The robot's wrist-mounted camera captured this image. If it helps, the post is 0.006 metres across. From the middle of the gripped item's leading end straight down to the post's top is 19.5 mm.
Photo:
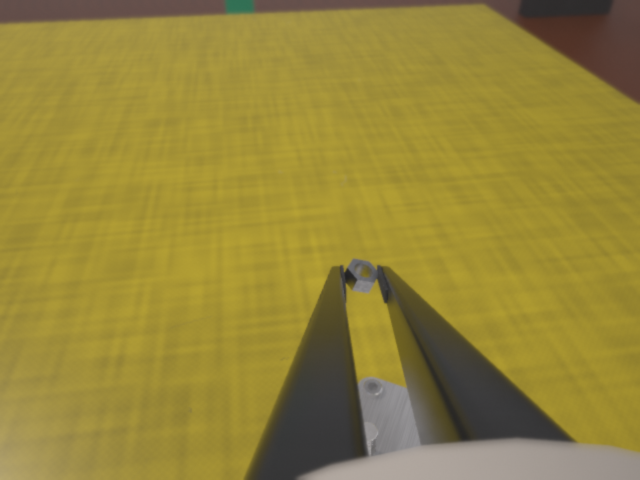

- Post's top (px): (367, 431)
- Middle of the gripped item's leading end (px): (357, 281)
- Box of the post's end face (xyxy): [357, 421, 377, 440]
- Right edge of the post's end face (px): (377, 432)
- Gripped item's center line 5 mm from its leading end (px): (363, 270)
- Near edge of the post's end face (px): (366, 440)
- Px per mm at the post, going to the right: 3.6
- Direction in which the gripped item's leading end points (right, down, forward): [-0.32, 0.73, 0.60]
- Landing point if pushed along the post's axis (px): (355, 322)

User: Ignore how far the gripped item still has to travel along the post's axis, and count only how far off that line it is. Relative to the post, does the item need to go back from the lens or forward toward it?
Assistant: Forward toward the lens, 39.7 mm.

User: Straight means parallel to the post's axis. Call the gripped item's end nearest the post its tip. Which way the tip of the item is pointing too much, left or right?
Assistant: It points too much to the left.
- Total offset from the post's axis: 4.03 cm
